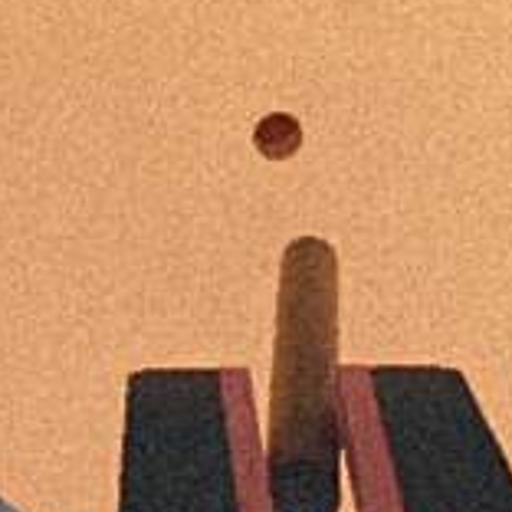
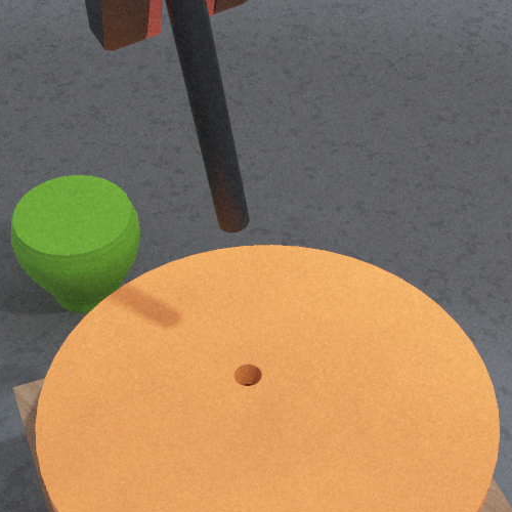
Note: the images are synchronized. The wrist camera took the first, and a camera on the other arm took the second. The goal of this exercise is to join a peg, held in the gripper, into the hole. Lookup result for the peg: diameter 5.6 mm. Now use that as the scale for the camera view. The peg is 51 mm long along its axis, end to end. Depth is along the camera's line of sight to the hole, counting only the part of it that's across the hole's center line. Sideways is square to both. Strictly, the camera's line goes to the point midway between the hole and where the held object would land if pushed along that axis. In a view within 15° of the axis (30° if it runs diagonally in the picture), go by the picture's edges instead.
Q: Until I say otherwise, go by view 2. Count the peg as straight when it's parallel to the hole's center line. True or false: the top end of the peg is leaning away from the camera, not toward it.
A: False
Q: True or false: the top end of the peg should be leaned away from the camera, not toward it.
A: True
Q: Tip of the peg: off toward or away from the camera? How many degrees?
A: Away, 4°
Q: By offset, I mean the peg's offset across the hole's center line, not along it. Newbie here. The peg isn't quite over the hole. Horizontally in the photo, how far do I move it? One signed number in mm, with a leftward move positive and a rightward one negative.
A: -1.6 mm
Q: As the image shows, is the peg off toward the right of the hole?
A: No
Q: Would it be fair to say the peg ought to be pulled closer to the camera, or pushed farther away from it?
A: pushed
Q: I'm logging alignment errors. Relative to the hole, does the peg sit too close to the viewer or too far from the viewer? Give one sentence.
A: It sits too close to the viewer.
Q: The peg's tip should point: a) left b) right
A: a
